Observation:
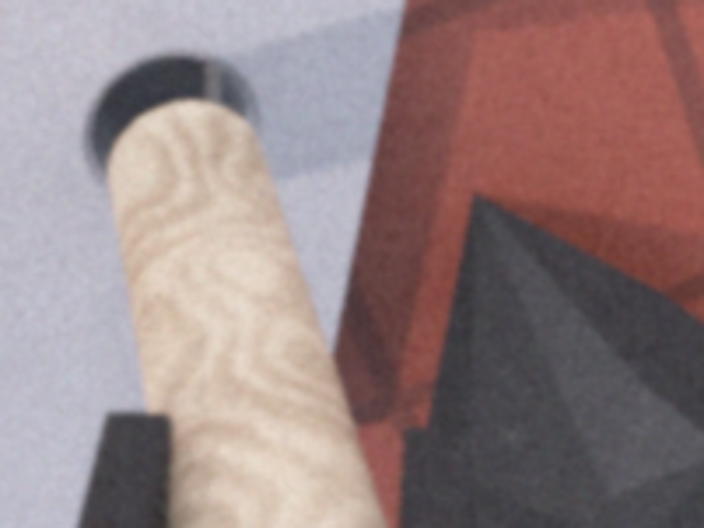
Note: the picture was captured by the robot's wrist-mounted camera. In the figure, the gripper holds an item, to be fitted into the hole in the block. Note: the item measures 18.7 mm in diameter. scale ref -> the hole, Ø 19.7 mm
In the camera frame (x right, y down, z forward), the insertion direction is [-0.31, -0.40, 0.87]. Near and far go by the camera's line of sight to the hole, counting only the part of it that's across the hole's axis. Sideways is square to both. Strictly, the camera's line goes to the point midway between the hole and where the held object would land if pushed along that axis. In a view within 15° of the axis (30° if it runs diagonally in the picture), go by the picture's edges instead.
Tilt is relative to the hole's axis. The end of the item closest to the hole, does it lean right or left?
It leans right.
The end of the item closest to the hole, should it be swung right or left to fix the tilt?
It should be swung left.
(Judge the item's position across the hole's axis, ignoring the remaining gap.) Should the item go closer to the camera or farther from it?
Closer
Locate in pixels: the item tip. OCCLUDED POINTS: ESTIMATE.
(185, 164)
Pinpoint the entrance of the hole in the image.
(173, 133)
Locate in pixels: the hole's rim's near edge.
(138, 70)
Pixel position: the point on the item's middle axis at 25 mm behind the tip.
(214, 279)
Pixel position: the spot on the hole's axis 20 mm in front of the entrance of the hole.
(213, 207)
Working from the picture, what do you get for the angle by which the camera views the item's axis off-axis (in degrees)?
30.7
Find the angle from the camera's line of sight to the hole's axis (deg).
28.5
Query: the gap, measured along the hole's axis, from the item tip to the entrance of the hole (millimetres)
6.2
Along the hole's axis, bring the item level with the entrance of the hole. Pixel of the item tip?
(173, 142)
